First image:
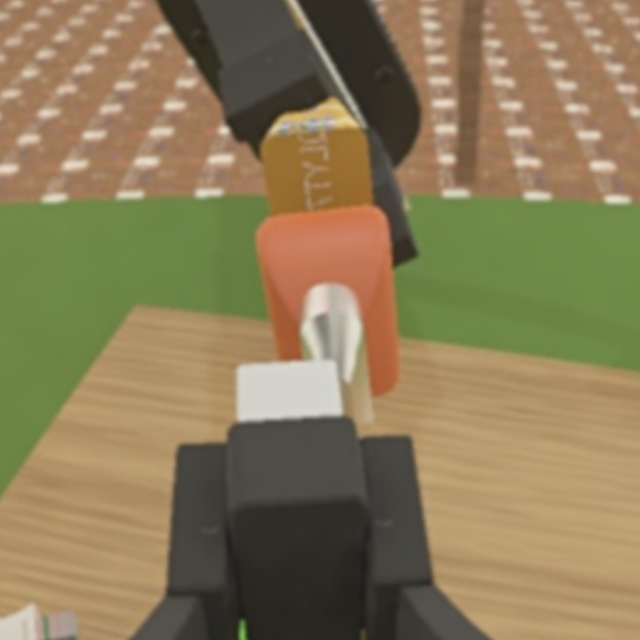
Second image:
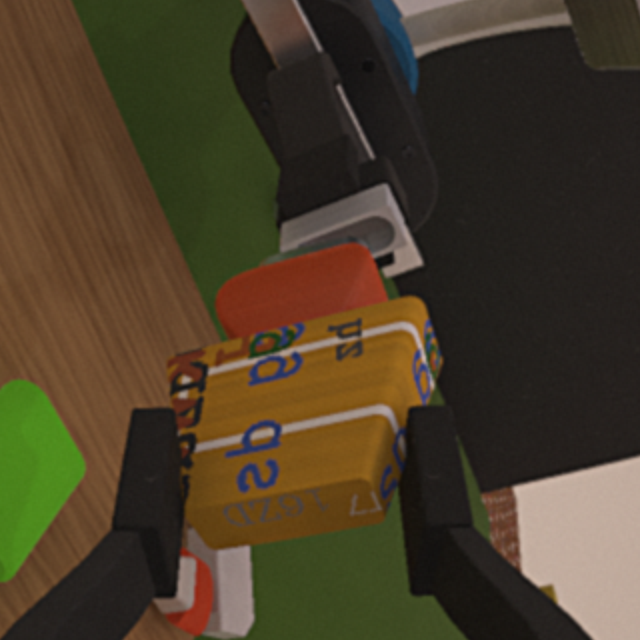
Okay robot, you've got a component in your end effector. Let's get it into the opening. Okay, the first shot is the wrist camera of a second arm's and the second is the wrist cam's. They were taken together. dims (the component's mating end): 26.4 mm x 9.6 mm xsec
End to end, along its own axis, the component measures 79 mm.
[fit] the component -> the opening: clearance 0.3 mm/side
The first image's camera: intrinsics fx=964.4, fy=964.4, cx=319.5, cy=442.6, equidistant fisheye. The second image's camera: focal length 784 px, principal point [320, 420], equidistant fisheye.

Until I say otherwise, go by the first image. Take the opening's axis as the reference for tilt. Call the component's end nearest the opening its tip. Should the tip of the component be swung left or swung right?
It should be swung right.
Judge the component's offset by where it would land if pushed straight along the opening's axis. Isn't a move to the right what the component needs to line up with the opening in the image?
No
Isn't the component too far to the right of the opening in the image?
Yes
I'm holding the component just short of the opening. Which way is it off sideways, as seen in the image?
Right.
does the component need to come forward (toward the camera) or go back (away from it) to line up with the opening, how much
forward, 4.3 mm
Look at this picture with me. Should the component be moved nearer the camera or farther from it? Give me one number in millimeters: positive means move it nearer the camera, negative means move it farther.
+4.3 mm
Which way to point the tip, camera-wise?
Away from the camera.
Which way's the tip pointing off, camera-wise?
Toward the camera.
